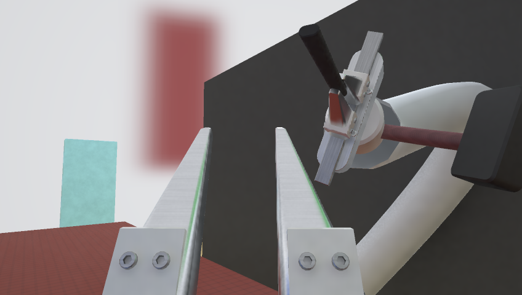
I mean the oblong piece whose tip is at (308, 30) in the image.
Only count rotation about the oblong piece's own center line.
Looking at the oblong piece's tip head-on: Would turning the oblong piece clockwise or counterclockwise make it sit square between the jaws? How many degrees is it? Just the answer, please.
21° clockwise
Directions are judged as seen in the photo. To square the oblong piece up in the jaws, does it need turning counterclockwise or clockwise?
clockwise
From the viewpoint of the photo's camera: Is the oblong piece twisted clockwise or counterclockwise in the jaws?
counterclockwise
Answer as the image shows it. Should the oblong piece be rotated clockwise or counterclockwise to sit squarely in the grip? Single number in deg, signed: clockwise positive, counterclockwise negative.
21
